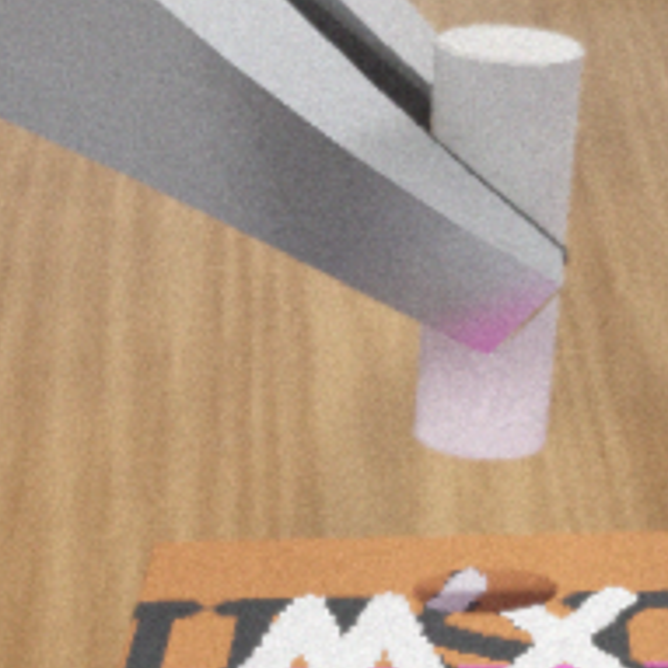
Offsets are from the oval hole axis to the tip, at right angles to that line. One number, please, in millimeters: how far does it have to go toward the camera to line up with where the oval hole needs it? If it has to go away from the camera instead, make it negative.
+9.9 mm
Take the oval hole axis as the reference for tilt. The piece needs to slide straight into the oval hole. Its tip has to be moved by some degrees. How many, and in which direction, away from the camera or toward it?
9 degrees, toward the camera.
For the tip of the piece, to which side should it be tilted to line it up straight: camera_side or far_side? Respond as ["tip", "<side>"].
["tip", "camera_side"]
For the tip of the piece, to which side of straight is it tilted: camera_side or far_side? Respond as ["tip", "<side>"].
["tip", "far_side"]
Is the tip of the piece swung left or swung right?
It's swung left.
